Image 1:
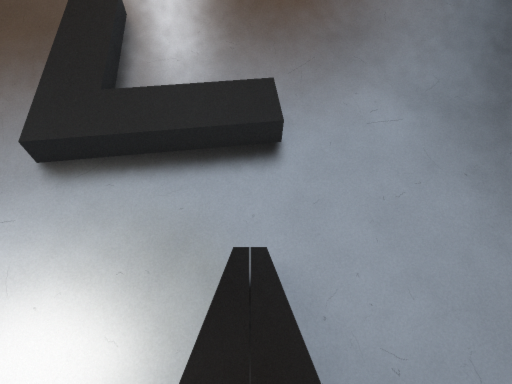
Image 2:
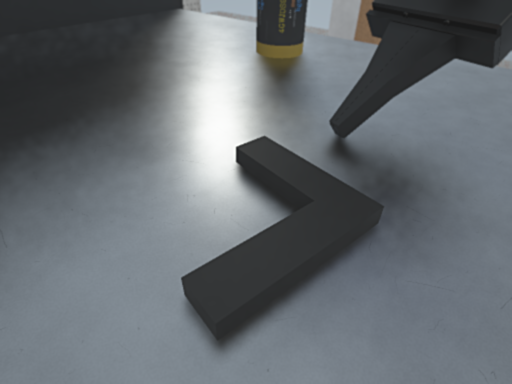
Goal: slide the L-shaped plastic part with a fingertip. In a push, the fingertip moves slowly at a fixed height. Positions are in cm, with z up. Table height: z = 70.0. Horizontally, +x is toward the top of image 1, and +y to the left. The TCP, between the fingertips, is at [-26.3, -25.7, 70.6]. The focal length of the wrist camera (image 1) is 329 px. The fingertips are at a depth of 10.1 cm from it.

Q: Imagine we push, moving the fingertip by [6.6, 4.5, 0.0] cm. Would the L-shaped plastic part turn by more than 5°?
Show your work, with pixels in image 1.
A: The push goes from [249, 269] to [143, 114].
In image 1, it goes mostly up.
The center of mass is at [125, 83].
The push's line passes through the center of mass.
Pushing up, through the center of mass, slides it with almost no turn.
Answer: No.

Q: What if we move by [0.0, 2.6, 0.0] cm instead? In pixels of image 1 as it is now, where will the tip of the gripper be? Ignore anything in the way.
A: [165, 268]
